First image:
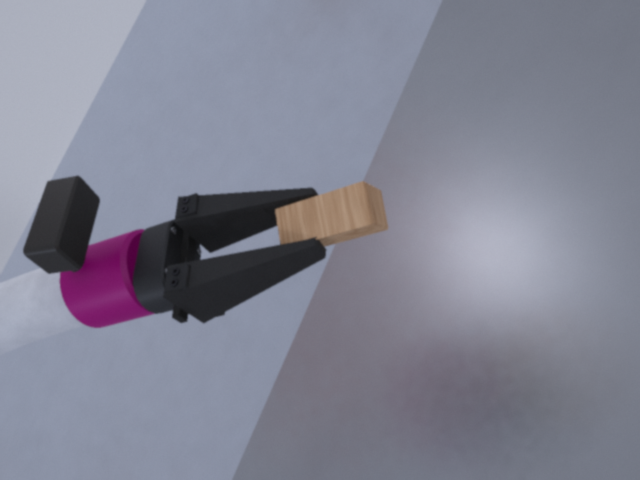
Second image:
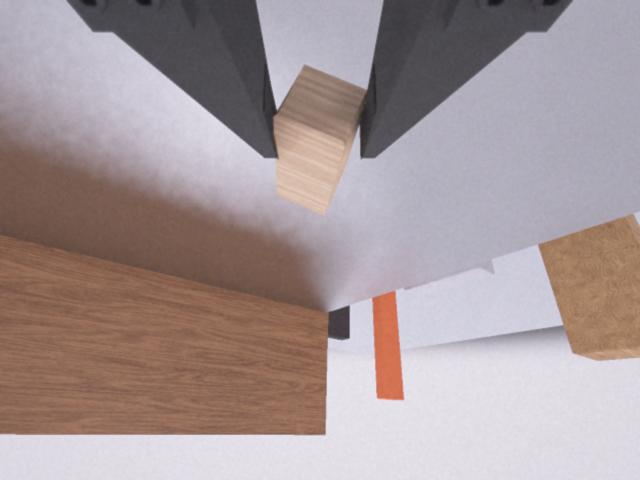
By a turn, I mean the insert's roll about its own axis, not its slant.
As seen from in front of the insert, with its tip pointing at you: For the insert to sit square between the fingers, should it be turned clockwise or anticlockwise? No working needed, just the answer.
clockwise
